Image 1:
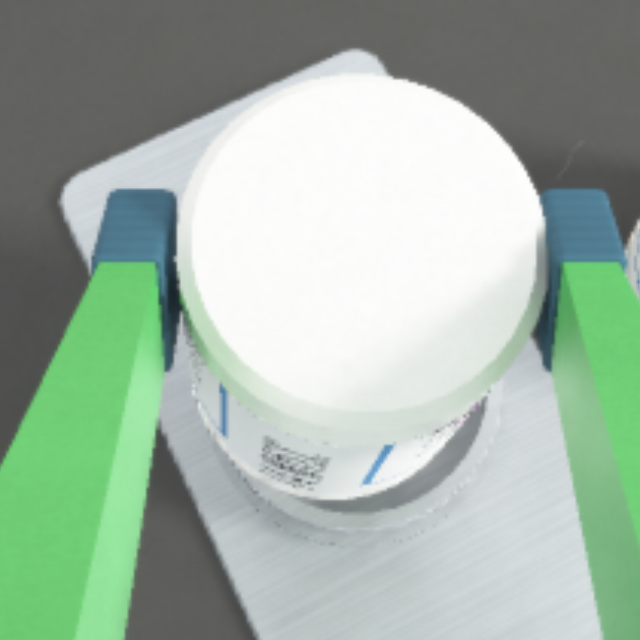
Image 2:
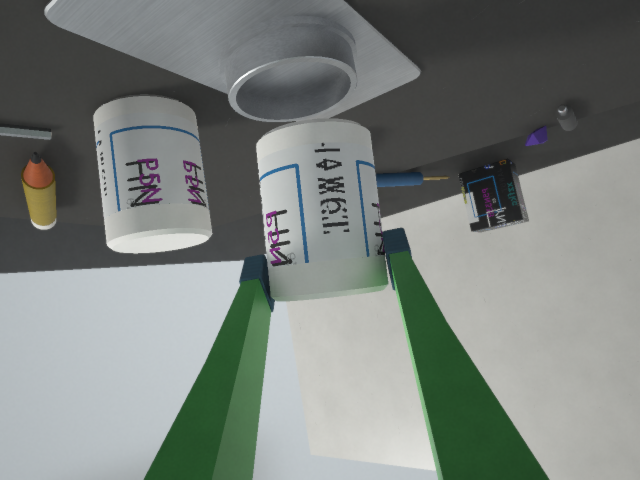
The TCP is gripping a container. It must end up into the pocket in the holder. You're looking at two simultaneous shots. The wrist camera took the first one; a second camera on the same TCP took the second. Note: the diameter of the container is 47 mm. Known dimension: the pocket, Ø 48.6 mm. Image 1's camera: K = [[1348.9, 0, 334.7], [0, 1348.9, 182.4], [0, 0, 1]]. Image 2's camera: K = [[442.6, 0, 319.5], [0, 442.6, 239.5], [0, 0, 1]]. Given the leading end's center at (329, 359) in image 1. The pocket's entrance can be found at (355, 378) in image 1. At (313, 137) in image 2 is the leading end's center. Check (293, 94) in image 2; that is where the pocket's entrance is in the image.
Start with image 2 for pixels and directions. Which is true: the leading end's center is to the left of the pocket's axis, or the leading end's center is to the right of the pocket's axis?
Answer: right
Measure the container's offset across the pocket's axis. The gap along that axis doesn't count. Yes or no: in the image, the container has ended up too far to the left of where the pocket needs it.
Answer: No
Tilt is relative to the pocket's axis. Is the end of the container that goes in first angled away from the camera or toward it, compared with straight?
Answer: toward
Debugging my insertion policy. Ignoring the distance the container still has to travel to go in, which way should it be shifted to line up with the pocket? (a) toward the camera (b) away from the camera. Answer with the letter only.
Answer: b
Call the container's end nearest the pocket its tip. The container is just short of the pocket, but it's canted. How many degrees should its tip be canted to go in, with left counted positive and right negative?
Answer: +4°
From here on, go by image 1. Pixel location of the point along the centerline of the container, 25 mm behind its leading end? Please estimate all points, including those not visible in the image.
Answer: (341, 321)
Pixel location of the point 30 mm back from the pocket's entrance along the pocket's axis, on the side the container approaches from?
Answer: (358, 346)
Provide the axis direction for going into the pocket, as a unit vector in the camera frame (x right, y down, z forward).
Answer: [0.00, 0.31, 0.95]
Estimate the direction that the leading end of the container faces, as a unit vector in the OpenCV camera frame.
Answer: [-0.07, 0.35, 0.93]
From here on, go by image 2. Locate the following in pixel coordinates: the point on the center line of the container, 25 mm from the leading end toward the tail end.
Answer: (319, 197)
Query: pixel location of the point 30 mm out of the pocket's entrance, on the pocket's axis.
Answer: (305, 162)
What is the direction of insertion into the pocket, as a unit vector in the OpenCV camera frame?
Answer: [-0.17, -0.98, 0.14]
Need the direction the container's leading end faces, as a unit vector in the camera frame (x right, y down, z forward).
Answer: [-0.11, -0.99, 0.09]
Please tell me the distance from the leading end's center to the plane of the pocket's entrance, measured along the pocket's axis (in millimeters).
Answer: 20.7
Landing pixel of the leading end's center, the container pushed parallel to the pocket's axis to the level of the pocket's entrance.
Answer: (304, 91)
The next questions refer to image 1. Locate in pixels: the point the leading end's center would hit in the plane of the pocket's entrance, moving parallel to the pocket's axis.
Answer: (330, 380)
